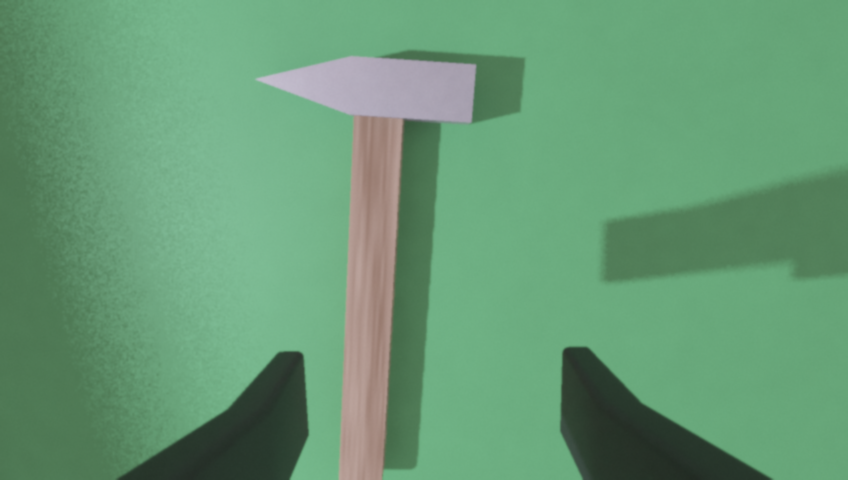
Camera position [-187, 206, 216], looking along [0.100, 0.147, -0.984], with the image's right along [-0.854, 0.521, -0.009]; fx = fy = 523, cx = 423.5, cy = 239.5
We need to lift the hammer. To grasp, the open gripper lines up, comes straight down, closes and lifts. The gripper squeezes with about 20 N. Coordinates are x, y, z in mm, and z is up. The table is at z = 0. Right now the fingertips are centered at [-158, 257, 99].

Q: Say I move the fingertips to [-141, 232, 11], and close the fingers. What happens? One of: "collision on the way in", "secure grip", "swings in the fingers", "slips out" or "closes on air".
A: secure grip

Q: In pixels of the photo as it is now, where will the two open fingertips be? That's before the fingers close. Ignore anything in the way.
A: [287, 263] and [439, 261]

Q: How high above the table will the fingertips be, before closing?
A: 11 mm

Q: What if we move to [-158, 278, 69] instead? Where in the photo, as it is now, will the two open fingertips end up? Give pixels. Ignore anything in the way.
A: [368, 405] and [570, 402]

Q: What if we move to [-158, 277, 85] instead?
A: [360, 428] and [585, 425]

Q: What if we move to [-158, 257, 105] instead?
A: [300, 408] and [567, 404]

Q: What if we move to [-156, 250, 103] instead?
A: [277, 383] and [542, 379]

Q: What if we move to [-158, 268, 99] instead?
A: [331, 432] and [583, 428]

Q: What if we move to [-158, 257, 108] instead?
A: [297, 414] and [570, 410]

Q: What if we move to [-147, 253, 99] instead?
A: [259, 402] and [513, 398]
